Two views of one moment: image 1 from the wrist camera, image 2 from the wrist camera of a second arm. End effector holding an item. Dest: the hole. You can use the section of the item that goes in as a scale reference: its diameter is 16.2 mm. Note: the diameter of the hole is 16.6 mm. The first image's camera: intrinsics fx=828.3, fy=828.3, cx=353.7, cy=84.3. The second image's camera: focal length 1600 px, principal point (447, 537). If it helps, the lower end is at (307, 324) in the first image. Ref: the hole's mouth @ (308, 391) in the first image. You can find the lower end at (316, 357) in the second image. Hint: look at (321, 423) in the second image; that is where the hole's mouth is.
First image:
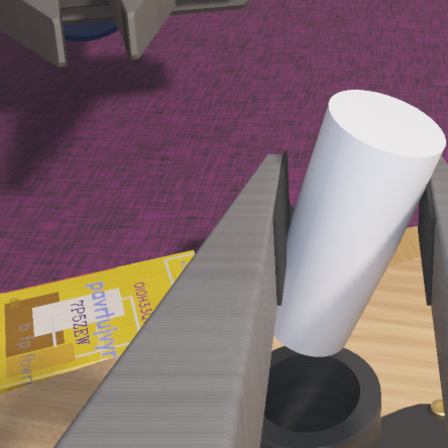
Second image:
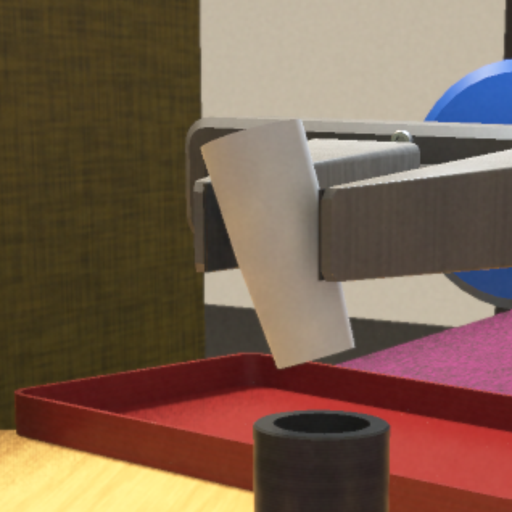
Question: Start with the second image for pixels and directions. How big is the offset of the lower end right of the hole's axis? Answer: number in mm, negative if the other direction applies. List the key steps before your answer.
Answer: Lower end at (316, 357), hole at (321, 423)
Gap along the axis ≈ 11.5 mm
Pushed straight in, it lands at (316, 425)
Its miss has a component of 5.8 px left
Scale that way ≈ 5.91 px/mm
Offset = 5.8 / 5.91 = 1.0 mm
=> -1.0

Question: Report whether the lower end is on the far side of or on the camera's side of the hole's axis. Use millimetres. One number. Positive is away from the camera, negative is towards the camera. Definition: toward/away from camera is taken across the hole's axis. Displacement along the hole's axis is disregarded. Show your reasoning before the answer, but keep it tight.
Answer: The second image: lower end at (316, 357), hole at (321, 423)
The first image: lower end at (307, 324), hole at (308, 391)
Let g be the gap along the axis, d the offset away from the second image's camera, and s the offset to the right in the second image
s ≈ -1.0 mm
In the second image it looks 10.9 mm out along the axis: 0.98 g + 0.21 d = 10.9
In the first image it looks 9.8 mm out along the axis: 0.71 g - 0.67 d - 0.24 s = 9.8
Solving: g = 11.6 mm, d = -2.0 mm
=> -2.0

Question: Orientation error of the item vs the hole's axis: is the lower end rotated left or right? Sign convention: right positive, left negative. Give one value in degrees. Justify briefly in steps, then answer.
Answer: Lower end at (316, 357)
30 mm back along its center line: (264, 180)
If it were straight, that would be at (317, 173)
The difference has a component of 52.8 px left
At about 6.17 px/mm, that's 52.8 / 6.17 = 8.6 mm
Its top leans asin(8.6 / 30) = 17° that way, so its lower end points right
=> 17

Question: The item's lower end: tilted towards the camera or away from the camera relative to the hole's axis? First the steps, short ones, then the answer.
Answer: If it were straight, the item would be seen about 80° from end-on
It's seen about 88° from end-on
Its top leans 88 - 80 = 8° away from the camera, so its lower end points towards the camera
=> Towards
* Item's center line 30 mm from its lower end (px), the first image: (369, 167)
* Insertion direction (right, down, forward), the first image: [0.00, 0.91, 0.42]
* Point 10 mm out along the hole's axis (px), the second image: (322, 364)
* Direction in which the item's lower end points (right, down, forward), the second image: [0.27, 0.95, 0.16]
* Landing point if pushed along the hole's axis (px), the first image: (309, 380)
